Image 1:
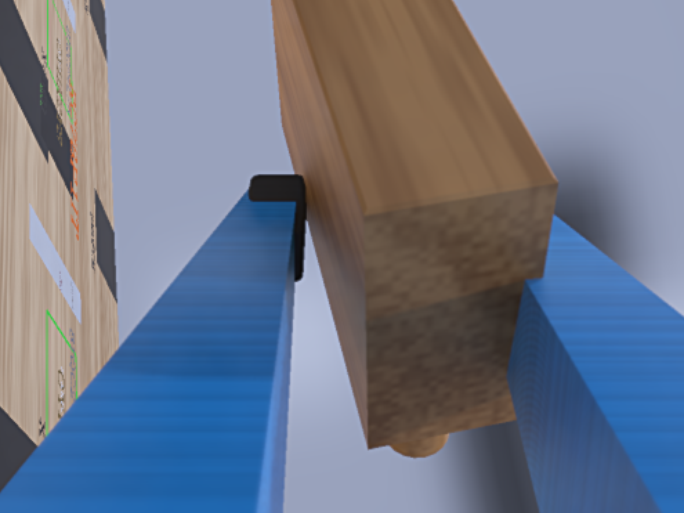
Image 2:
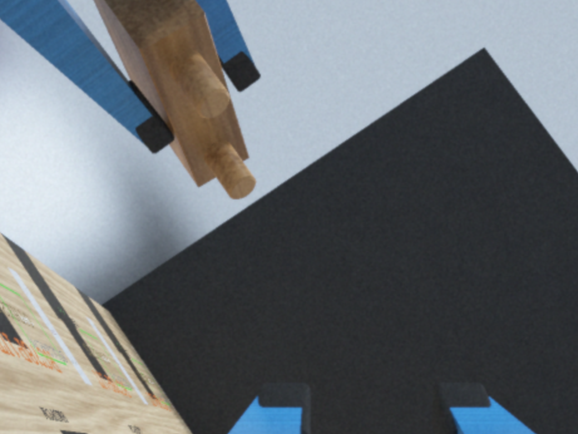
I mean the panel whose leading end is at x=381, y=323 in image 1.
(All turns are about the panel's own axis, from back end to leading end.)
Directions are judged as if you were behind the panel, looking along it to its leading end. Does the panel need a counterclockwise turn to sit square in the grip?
No

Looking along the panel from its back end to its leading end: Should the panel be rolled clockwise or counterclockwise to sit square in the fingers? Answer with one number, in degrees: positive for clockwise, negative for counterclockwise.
11.5

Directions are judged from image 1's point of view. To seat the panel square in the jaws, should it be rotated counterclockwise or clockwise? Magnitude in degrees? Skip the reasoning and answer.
Clockwise, 11.5 degrees
